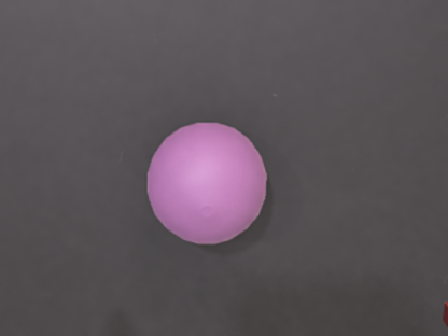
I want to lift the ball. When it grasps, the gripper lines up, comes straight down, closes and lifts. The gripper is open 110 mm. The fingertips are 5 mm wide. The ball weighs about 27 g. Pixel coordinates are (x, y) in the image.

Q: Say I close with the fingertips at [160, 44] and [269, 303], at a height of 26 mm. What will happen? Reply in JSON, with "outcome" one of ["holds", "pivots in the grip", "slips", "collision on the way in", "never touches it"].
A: {"outcome": "holds"}
